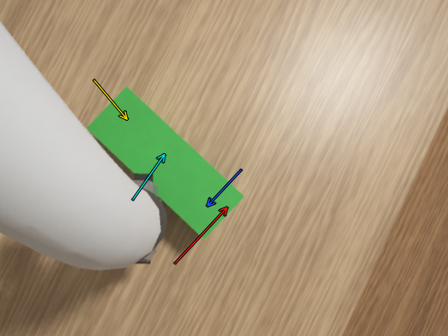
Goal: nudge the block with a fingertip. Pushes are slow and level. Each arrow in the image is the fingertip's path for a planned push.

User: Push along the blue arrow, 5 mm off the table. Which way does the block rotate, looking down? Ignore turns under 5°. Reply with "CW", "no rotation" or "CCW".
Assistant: CW
